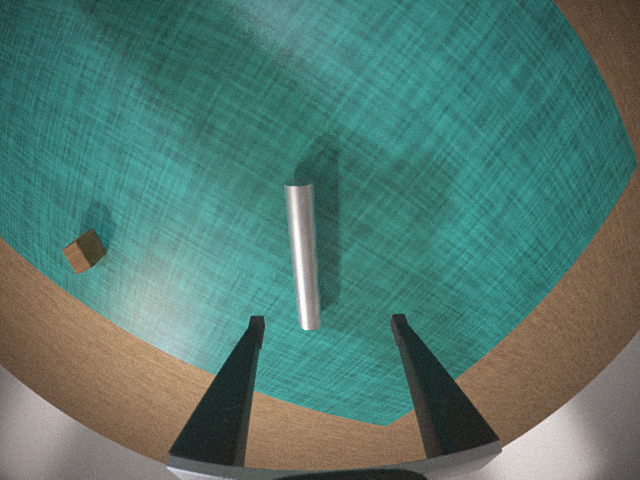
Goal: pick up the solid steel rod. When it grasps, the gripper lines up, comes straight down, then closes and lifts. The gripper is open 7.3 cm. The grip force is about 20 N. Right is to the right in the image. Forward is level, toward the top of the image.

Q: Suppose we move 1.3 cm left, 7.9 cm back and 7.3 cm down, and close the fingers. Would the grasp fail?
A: Yes.

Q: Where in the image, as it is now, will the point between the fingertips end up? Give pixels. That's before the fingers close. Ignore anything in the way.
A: (308, 328)
